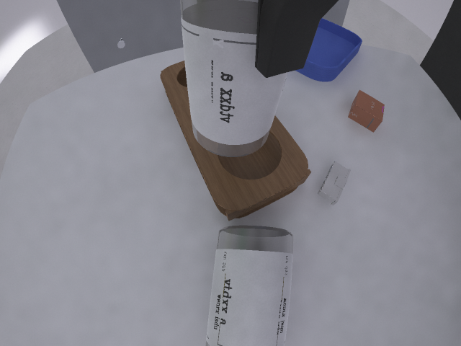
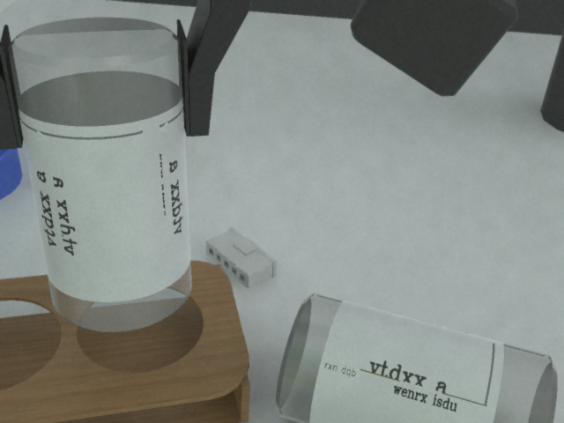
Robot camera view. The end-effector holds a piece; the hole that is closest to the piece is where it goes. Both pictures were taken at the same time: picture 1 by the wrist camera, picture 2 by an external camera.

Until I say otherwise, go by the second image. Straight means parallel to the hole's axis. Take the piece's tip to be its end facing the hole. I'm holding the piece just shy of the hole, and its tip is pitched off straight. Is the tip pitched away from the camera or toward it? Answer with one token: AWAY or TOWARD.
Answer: TOWARD

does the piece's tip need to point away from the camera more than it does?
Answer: yes

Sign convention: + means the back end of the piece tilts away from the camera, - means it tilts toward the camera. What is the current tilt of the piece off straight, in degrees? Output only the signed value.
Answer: +6

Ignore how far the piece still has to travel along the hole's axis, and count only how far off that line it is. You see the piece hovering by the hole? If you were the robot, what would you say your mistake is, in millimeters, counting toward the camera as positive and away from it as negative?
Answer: +12.1 mm

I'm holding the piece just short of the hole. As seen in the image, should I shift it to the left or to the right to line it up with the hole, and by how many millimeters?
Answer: To the right, 5.0 mm
